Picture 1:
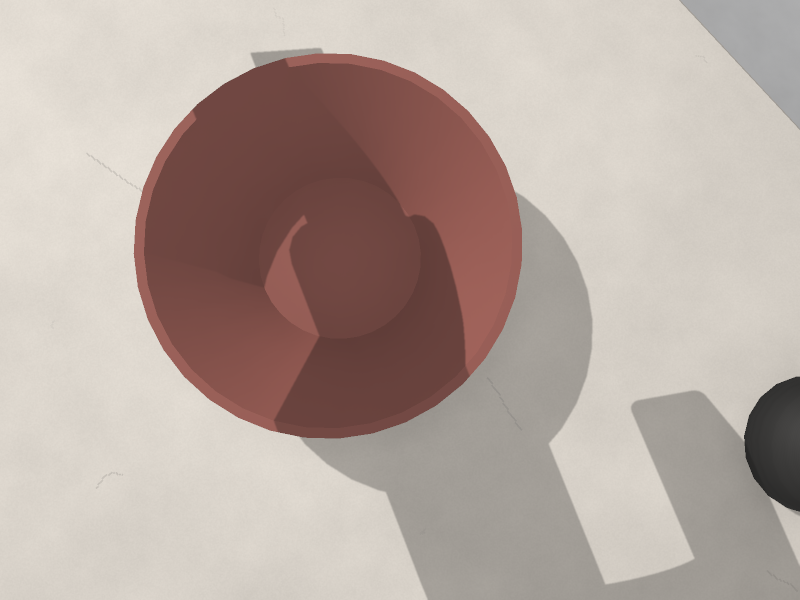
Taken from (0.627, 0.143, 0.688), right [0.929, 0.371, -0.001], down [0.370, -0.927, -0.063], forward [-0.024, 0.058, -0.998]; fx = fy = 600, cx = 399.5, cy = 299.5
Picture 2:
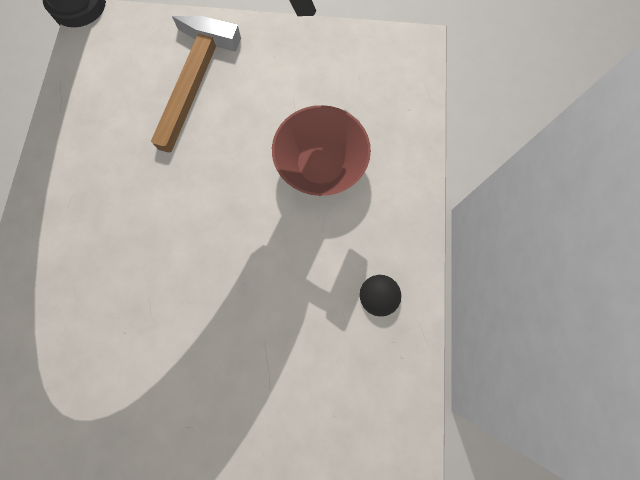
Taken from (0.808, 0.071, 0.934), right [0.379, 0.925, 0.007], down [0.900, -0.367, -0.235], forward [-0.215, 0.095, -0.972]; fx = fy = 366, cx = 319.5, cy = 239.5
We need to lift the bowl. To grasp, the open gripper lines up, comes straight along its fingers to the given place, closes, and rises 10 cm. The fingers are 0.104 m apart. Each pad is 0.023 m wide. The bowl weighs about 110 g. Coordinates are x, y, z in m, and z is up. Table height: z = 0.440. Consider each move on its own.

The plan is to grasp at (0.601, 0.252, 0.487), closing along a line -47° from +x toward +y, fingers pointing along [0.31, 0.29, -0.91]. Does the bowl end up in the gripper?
No

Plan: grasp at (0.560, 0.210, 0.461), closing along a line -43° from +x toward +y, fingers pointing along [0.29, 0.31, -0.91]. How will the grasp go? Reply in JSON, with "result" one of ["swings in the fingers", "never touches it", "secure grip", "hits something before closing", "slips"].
{"result": "swings in the fingers"}
